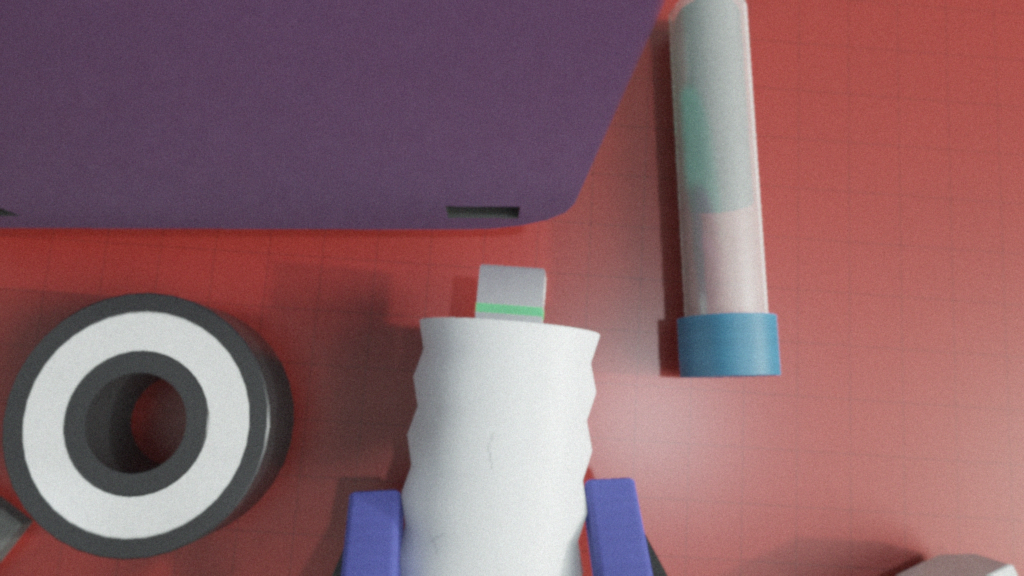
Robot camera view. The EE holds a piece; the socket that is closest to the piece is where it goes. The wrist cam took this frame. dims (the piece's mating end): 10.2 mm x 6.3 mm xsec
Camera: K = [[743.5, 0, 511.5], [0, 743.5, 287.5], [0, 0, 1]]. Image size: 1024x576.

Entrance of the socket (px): [483, 212]
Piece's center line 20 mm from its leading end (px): [503, 395]
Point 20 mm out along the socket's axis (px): [482, 341]
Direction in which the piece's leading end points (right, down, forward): [0.09, -0.99, 0.15]
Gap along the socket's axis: 8.1 mm
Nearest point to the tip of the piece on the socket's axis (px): [482, 264]
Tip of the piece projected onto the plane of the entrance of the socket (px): [513, 220]
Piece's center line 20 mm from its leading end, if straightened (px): [514, 395]
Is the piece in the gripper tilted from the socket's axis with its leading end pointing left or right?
Right
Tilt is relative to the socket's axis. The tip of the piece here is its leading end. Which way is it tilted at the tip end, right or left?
right
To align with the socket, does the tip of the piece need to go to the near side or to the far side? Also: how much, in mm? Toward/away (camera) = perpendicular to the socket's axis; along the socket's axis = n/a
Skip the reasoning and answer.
5.1 mm to the near side
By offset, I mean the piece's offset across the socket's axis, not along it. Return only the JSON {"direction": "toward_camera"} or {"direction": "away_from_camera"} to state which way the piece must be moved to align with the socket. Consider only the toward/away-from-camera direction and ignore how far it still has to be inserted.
{"direction": "toward_camera"}
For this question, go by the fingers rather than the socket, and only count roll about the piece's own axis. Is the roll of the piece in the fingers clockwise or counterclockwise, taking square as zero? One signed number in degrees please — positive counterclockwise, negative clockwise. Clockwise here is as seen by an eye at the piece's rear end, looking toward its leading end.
6.1
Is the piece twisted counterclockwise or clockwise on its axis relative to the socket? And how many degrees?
6.1° counterclockwise
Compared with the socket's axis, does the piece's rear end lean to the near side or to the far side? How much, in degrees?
0.0°
